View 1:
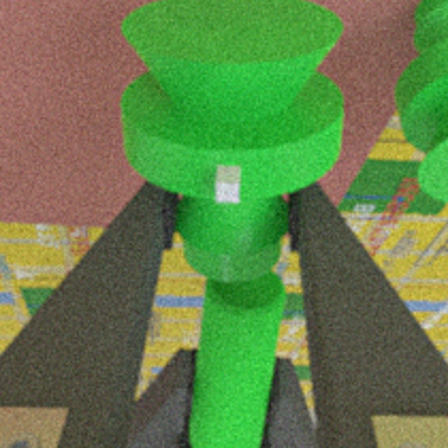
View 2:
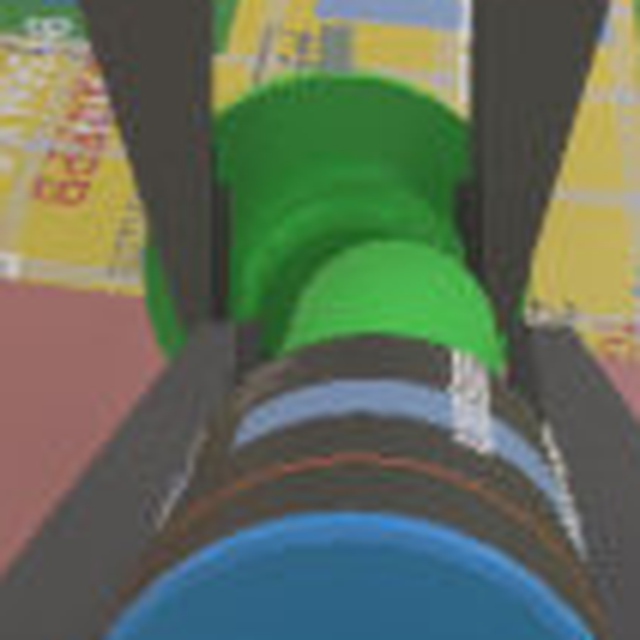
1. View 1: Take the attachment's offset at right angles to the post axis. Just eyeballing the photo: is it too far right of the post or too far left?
It's too far left.

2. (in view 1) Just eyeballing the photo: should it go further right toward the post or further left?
It should go further right.

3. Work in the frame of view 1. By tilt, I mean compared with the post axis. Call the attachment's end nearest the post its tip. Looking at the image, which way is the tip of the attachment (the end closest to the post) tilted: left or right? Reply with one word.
right

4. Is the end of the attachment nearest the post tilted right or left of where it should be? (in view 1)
right
